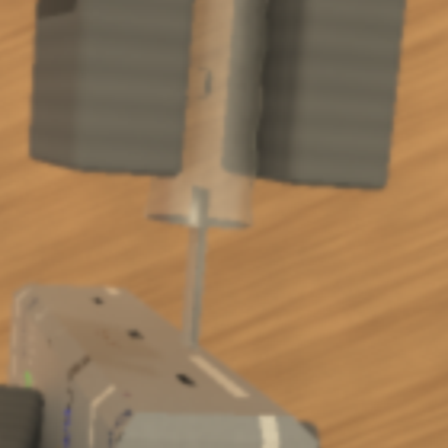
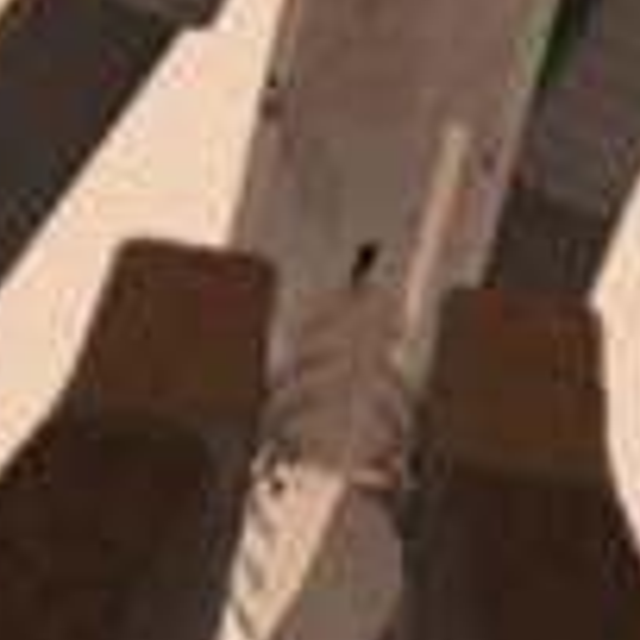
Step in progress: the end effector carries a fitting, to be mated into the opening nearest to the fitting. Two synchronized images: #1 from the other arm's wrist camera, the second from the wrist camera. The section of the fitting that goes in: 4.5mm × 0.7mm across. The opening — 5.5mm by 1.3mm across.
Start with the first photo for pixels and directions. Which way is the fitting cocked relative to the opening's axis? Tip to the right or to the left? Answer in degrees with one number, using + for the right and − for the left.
0
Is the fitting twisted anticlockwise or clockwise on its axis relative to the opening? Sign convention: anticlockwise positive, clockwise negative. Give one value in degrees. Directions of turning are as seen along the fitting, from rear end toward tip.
0
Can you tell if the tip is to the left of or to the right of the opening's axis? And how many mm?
right, 0.1 mm
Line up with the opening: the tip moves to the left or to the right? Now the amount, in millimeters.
left, 0.1 mm
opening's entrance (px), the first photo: (185, 380)
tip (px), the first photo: (188, 345)
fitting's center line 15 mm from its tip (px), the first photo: (201, 181)
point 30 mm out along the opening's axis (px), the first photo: (210, 47)
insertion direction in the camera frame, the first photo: [-0.08, 0.98, 0.19]
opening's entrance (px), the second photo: (361, 274)
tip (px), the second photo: (360, 295)
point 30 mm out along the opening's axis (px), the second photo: (327, 498)
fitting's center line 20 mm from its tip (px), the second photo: (337, 441)
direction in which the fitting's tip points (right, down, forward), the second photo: [0.03, -0.40, 0.92]
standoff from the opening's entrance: 3.2 mm
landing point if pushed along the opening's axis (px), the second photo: (363, 274)
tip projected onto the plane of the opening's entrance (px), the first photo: (186, 379)
